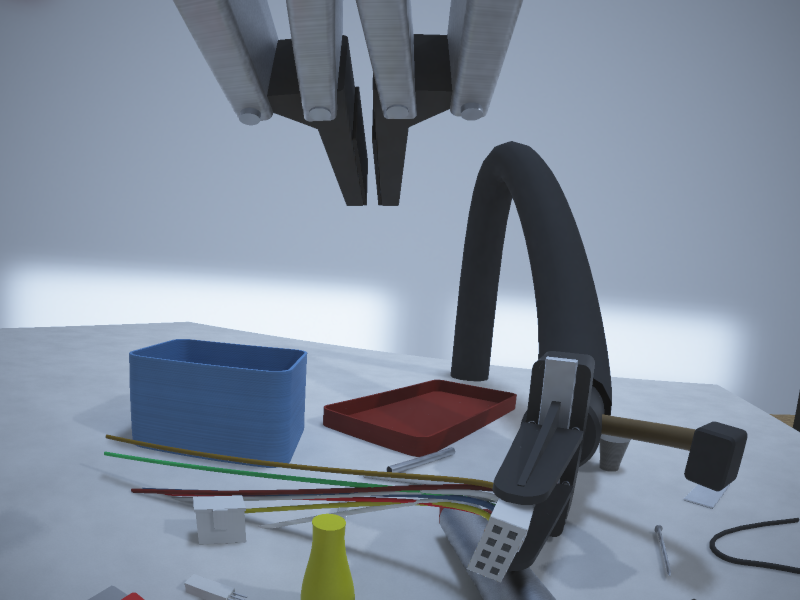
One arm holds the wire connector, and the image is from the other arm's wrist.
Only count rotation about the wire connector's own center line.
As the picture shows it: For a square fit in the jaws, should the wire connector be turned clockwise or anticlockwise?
Anticlockwise
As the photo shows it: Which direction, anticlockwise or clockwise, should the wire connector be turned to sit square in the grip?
Anticlockwise
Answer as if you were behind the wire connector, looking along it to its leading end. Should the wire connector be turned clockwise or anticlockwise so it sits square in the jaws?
Clockwise
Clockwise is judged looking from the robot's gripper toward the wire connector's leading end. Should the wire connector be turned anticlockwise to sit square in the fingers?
No
